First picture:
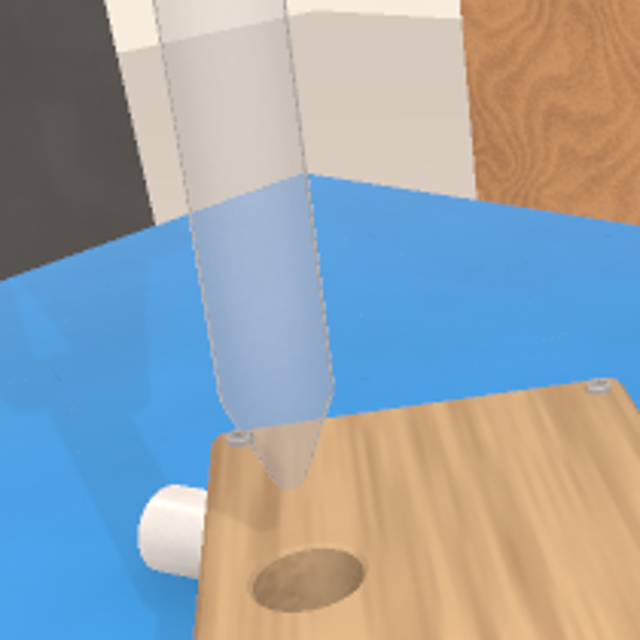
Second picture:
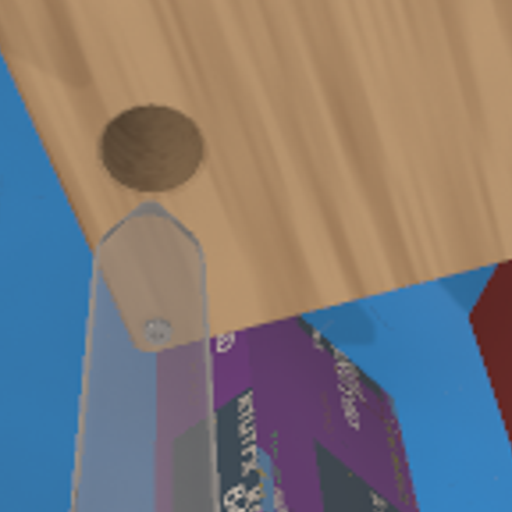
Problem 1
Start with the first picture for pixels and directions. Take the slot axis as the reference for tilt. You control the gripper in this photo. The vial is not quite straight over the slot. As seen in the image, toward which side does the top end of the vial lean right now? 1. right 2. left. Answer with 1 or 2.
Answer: 1

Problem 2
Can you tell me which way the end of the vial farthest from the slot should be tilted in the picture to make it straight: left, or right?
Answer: Left

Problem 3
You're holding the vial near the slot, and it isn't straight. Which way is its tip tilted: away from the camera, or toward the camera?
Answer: toward
